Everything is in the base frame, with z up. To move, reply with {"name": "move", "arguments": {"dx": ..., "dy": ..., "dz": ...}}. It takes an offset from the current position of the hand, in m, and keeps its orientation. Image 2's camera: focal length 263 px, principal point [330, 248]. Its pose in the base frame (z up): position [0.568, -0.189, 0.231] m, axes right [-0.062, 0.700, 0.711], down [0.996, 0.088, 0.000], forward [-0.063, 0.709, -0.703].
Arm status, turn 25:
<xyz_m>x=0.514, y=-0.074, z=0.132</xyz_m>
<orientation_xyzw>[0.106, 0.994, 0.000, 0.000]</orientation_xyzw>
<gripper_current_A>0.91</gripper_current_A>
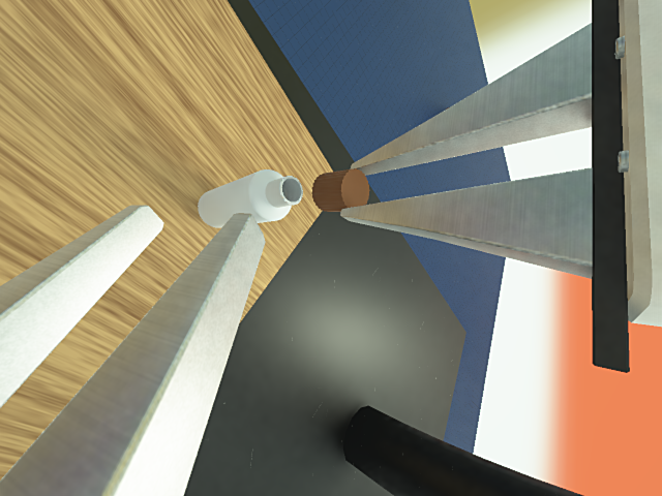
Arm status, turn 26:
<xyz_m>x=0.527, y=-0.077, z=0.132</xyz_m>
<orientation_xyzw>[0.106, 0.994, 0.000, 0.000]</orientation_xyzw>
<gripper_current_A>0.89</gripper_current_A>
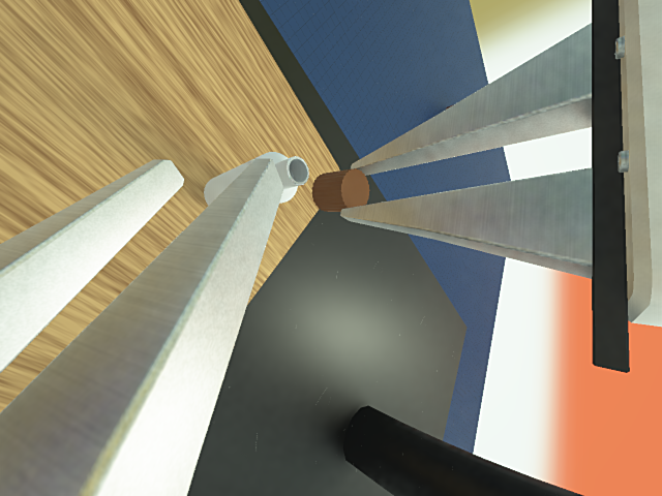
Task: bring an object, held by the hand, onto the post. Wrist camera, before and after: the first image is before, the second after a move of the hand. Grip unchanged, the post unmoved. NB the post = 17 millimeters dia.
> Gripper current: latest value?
0.89 A

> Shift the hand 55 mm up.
{"name": "move", "arguments": {"dx": 0.000, "dy": 0.000, "dz": 0.055}}

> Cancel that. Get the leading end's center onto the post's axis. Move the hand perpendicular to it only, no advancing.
{"name": "move", "arguments": {"dx": -0.011, "dy": -0.017, "dz": 0.000}}
